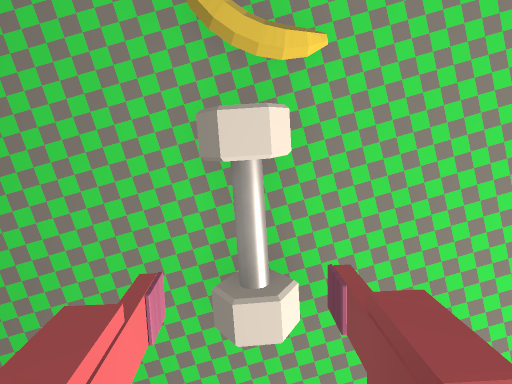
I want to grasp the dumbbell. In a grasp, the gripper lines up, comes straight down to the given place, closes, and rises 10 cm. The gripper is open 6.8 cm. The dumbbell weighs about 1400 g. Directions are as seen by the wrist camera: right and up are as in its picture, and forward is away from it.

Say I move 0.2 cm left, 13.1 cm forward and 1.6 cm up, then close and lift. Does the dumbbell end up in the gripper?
No.

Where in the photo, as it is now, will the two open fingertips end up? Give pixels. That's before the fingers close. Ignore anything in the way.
(203, 226) and (292, 222)

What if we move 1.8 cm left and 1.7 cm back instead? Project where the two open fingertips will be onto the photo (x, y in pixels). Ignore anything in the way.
(104, 305) and (287, 297)

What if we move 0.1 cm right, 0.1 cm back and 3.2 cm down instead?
(165, 371) and (329, 362)

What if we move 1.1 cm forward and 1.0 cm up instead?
(170, 264) and (322, 257)

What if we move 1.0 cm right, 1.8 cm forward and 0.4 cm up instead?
(196, 273) and (341, 267)

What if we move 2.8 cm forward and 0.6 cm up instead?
(178, 266) and (316, 260)

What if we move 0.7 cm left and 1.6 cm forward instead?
(157, 284) and (305, 277)

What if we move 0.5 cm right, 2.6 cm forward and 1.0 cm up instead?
(188, 257) and (327, 251)
